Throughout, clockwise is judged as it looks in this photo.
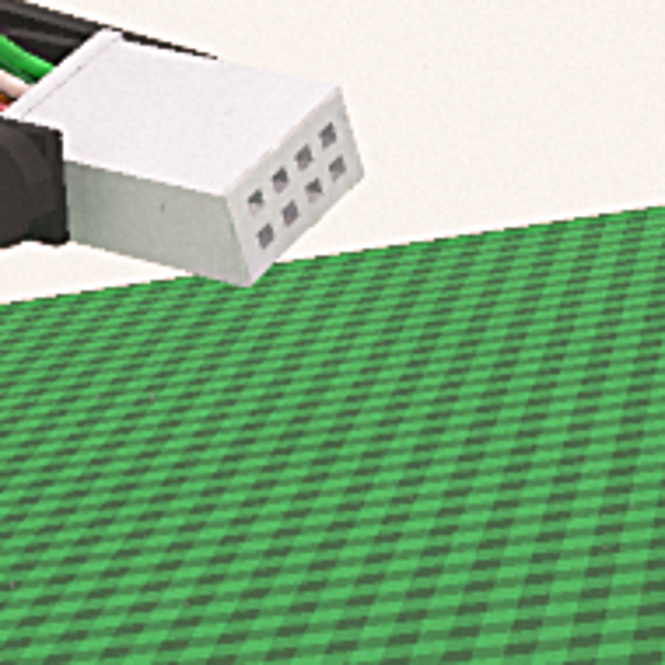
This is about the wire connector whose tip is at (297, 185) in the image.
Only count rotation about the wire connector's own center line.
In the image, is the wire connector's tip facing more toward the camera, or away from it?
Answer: toward

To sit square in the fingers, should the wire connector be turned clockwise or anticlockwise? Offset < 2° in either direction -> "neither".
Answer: clockwise
